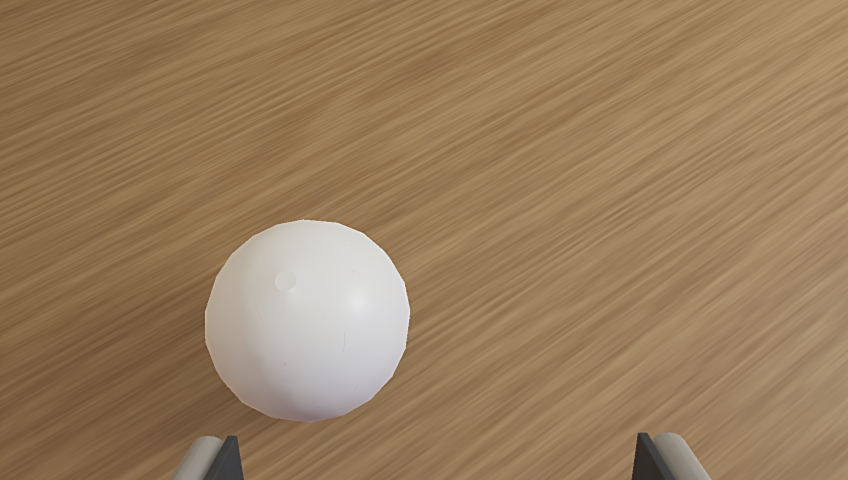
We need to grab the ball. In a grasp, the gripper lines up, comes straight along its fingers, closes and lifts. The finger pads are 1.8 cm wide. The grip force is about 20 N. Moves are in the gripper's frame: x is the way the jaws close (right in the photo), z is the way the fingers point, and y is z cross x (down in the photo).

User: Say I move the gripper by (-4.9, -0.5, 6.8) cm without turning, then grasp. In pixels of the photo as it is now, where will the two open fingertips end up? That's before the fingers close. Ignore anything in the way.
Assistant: (169, 316) and (419, 313)

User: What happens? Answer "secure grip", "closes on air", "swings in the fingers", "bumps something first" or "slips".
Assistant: secure grip
